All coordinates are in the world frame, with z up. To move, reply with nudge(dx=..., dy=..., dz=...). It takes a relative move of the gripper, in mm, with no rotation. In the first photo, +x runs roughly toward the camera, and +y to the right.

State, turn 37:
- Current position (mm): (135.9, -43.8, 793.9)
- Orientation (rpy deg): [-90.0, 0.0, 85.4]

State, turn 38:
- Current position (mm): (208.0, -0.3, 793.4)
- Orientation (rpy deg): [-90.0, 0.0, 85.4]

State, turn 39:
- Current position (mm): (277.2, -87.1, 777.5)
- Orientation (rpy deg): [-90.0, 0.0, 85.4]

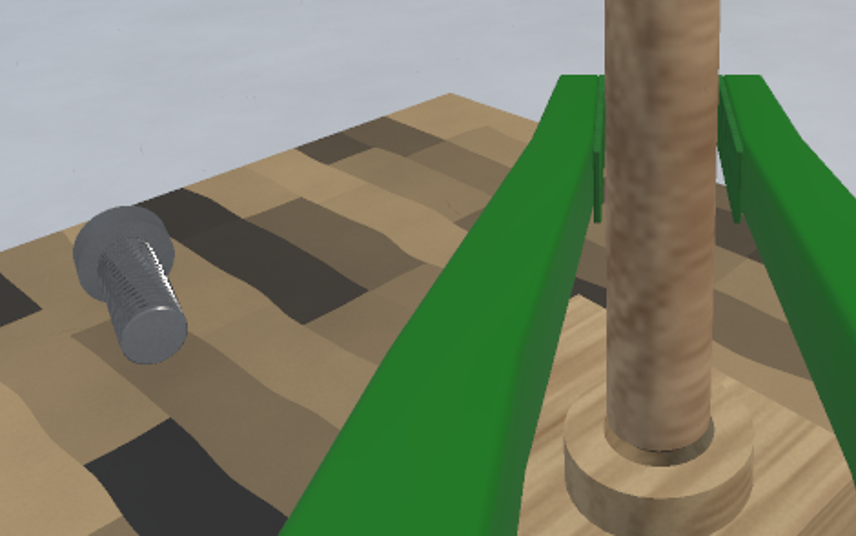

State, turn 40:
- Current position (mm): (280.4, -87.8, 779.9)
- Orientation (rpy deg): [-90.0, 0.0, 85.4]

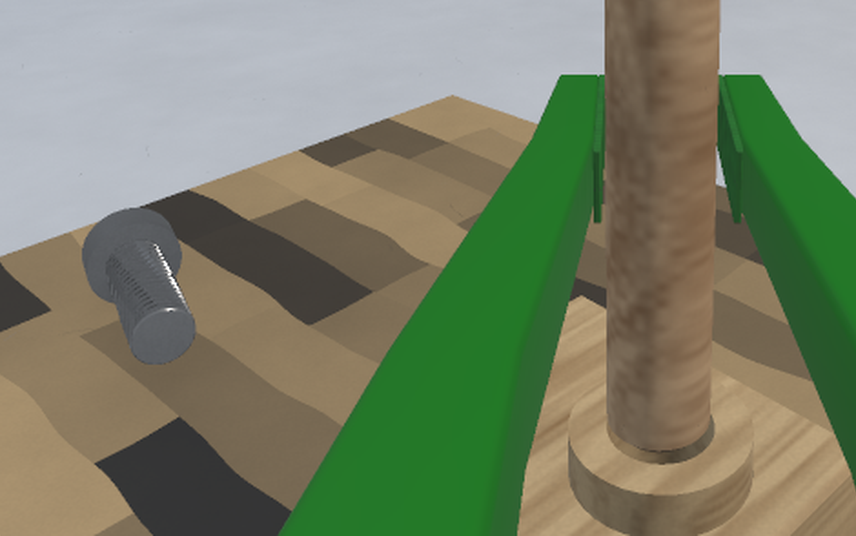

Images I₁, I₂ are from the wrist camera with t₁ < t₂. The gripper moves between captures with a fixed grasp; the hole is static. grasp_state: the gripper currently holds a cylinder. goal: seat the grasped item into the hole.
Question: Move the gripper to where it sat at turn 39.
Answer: nudge(dx=-3.2, dy=0.7, dz=-2.4)
